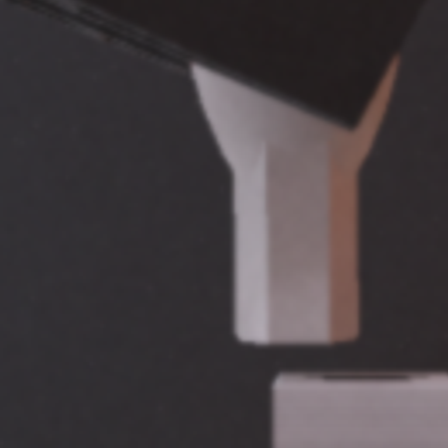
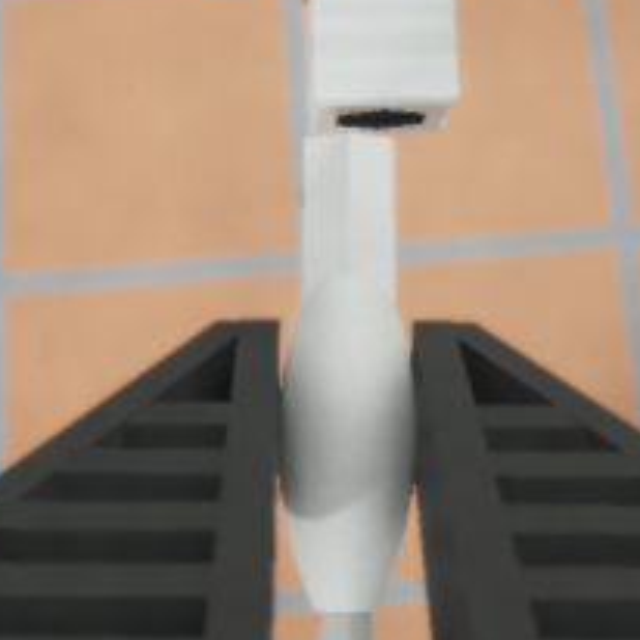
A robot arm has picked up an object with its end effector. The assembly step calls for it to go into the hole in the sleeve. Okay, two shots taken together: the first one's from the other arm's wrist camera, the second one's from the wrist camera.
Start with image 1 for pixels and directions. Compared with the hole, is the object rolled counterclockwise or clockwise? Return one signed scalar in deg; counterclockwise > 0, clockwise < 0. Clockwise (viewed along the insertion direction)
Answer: 2
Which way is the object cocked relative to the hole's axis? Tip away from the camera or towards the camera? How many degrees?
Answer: Away, 2°
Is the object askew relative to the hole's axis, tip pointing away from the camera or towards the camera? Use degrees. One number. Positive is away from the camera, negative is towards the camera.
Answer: 2
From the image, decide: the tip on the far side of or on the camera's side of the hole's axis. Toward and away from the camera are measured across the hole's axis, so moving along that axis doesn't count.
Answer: Camera's side
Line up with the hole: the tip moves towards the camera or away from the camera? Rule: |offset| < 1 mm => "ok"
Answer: Away
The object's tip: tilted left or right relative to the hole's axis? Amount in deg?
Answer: 0°
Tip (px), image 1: x=297, y=339
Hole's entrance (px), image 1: x=366, y=378
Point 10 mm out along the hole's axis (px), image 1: x=366, y=214
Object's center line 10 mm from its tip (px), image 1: x=295, y=171
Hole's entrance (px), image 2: x=380, y=119
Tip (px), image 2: x=348, y=142
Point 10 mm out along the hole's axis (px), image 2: x=386, y=255
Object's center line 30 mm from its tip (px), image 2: x=346, y=588
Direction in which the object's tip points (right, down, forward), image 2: [0.01, -0.95, 0.31]
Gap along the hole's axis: 0.0025 m
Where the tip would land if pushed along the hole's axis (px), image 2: x=346, y=108
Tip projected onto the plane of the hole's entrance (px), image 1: x=297, y=380
